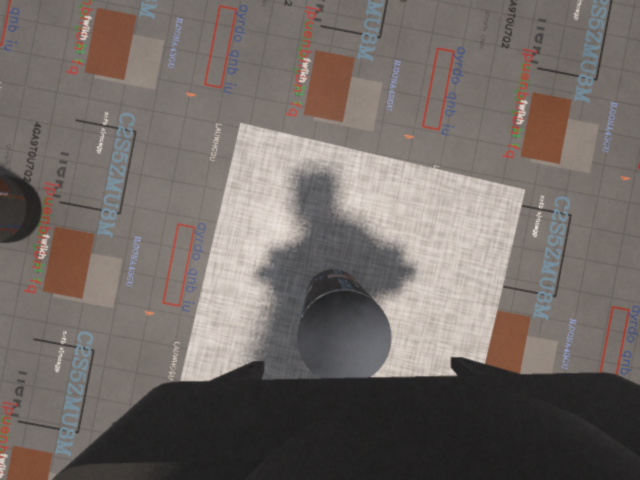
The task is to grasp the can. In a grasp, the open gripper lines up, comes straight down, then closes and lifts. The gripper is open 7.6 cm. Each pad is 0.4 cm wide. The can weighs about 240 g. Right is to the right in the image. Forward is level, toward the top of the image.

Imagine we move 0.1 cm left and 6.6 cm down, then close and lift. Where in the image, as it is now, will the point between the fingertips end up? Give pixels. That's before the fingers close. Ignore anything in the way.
[342, 321]

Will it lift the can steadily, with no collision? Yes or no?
Yes

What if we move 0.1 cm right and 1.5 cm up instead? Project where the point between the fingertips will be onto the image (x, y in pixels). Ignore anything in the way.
[364, 380]

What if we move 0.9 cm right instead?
[378, 363]
